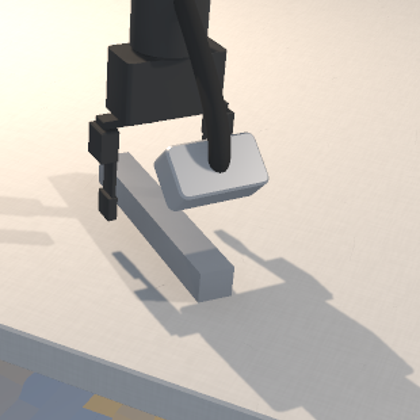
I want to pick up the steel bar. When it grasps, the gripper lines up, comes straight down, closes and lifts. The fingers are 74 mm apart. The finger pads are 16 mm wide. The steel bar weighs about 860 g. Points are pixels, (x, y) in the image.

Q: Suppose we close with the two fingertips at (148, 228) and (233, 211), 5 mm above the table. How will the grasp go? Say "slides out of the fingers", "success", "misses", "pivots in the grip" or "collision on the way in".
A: collision on the way in
